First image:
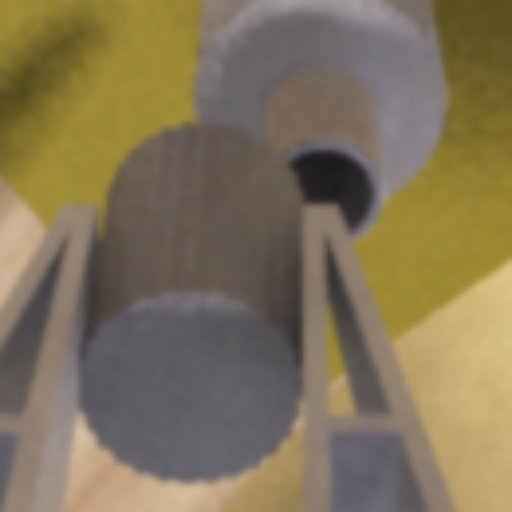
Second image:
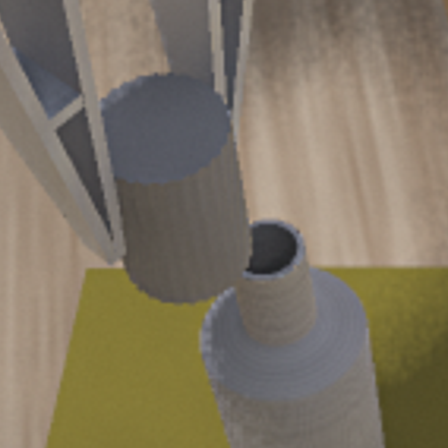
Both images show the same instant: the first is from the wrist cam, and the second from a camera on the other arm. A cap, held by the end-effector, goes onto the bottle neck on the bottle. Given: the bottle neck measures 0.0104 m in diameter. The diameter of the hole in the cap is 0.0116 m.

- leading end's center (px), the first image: (205, 208)
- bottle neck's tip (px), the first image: (323, 195)
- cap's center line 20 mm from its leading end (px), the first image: (192, 357)
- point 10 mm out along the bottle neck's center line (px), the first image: (326, 252)
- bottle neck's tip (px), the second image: (265, 248)
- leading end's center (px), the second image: (187, 250)
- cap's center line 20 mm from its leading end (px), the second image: (163, 148)
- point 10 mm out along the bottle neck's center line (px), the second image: (254, 199)
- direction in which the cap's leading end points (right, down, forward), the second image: [0.01, 0.58, 0.82]
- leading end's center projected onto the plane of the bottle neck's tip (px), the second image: (198, 286)
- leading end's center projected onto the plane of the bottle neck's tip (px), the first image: (208, 167)
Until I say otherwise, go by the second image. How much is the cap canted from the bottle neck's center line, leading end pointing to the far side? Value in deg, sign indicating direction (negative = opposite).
4
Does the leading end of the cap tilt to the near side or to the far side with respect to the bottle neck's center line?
far side
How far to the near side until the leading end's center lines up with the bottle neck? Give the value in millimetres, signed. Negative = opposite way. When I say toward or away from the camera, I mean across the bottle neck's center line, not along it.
-3.4
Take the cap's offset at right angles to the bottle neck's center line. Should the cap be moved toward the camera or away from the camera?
away from the camera
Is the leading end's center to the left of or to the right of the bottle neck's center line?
left
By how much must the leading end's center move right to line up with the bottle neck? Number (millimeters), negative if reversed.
9.5
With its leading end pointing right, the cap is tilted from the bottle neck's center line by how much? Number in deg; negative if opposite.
-2
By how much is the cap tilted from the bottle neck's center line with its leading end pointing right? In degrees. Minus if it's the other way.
-2
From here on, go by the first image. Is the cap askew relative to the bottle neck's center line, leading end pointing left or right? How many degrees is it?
0 deg
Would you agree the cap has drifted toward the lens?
Yes
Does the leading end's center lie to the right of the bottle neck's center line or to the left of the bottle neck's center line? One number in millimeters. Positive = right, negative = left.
-9.8
